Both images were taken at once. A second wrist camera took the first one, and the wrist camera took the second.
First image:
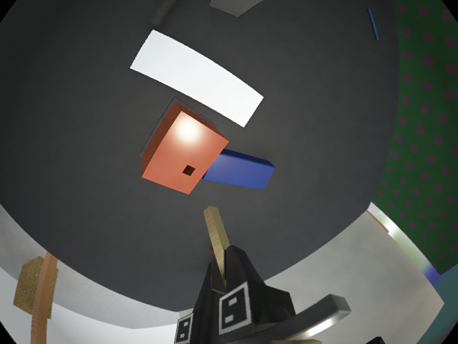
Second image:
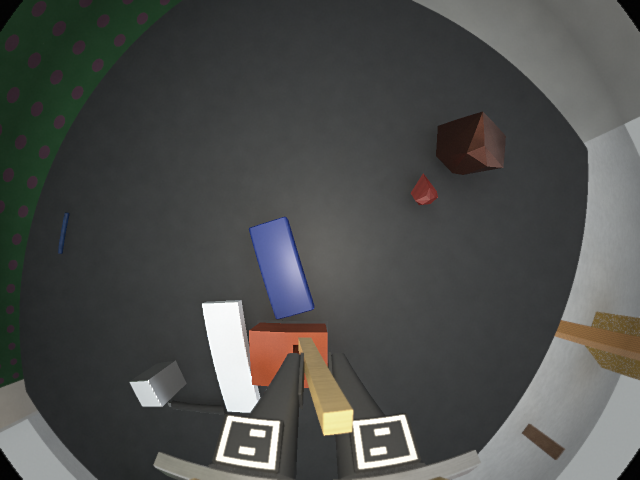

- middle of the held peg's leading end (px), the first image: [210, 209]
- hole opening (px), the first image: [188, 170]
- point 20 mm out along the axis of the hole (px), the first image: [195, 187]
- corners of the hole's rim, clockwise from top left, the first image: [187, 165], [195, 168], [190, 176], [182, 172]
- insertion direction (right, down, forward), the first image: [-0.39, -0.55, 0.74]
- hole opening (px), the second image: [298, 350]
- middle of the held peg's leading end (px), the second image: [304, 343]
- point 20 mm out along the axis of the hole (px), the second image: [295, 359]
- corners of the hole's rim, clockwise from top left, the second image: [292, 345], [303, 345], [303, 355], [293, 355]
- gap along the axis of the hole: 30.2 mm
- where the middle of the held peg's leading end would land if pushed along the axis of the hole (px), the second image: [306, 331]
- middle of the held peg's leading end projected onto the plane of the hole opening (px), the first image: [198, 182]
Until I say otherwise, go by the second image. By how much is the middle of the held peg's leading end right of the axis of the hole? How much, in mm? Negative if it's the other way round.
+2.9
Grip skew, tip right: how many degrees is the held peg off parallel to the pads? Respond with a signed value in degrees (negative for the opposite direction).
-8
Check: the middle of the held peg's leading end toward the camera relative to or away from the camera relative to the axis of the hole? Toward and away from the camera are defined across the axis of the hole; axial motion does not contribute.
toward
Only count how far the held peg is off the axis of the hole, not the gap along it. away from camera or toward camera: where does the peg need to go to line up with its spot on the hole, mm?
away from camera, 14.1 mm
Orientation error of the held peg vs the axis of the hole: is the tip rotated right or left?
left
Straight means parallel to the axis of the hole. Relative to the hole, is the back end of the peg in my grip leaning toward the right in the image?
Yes
